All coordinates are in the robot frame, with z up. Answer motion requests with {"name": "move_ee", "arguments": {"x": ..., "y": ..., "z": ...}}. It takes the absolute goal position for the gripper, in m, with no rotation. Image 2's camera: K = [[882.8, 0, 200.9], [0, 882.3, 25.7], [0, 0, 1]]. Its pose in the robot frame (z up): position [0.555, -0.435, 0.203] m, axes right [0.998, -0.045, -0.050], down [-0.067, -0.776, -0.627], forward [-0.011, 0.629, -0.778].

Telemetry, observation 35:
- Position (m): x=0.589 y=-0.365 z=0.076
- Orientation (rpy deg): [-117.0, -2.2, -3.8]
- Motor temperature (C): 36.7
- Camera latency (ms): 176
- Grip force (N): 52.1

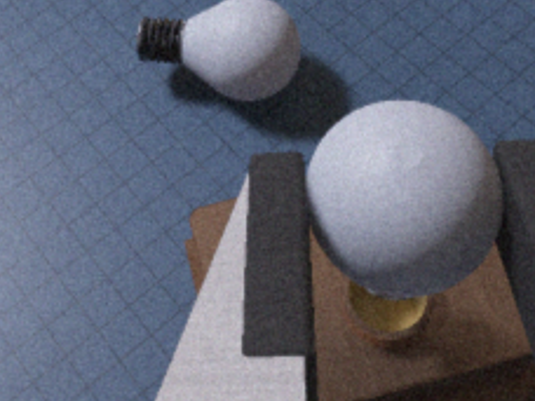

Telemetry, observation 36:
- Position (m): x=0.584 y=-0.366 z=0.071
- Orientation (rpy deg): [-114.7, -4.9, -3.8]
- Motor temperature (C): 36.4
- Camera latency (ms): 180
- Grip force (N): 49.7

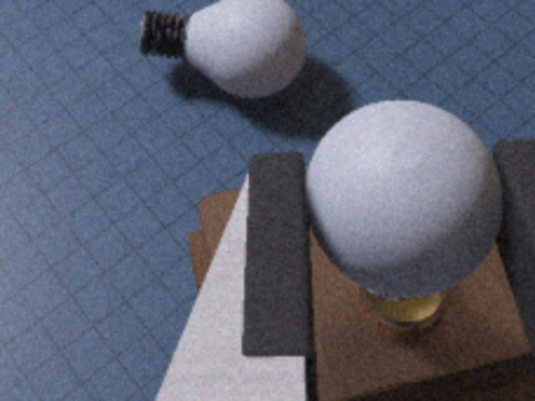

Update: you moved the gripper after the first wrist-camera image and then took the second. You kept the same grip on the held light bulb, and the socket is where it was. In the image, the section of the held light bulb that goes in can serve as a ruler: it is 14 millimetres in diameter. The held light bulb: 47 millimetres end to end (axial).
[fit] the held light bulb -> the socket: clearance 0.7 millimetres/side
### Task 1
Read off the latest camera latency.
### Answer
180 ms
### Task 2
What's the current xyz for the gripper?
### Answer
x=0.584 y=-0.366 z=0.071
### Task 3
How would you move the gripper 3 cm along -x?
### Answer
{"name": "move_ee", "arguments": {"x": 0.554, "y": -0.366, "z": 0.071}}
